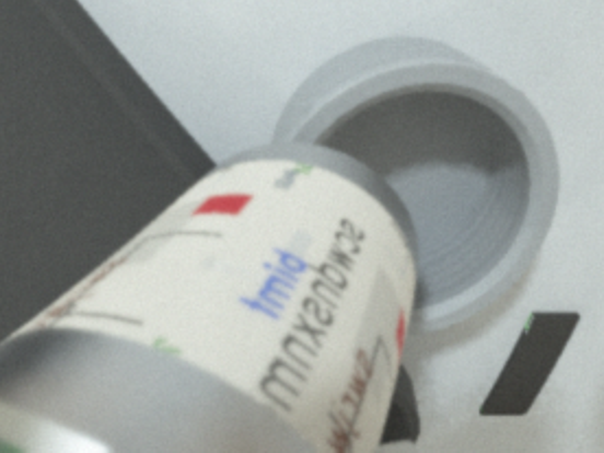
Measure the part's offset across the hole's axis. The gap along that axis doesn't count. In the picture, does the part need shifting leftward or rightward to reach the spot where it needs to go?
It needs shifting rightward.

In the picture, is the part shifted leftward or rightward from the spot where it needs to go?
It's shifted leftward.

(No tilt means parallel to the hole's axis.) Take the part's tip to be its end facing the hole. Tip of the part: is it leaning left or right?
Right.
